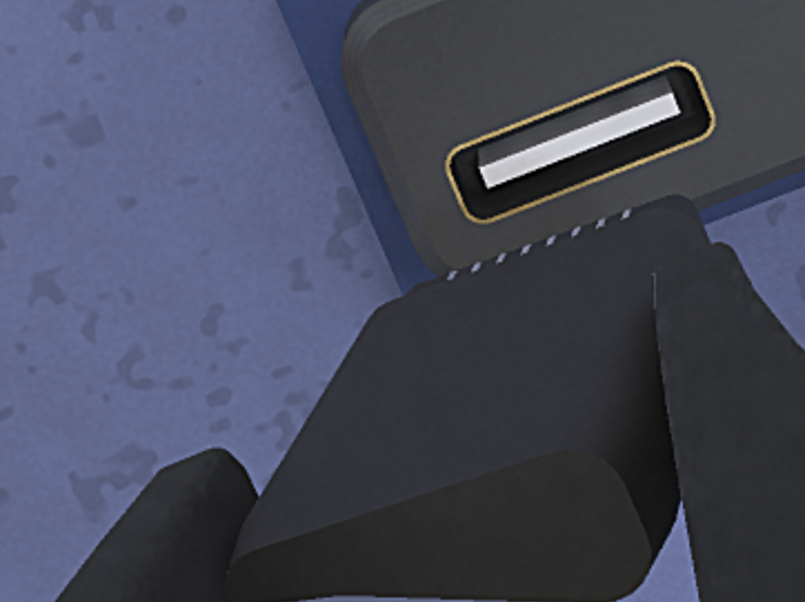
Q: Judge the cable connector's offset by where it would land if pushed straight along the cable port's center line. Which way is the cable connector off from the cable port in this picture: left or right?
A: left

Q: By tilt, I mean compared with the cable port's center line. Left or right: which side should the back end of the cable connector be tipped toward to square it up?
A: Right

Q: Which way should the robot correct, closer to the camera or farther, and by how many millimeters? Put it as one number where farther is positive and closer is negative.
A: +2 mm

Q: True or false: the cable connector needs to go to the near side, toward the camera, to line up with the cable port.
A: False
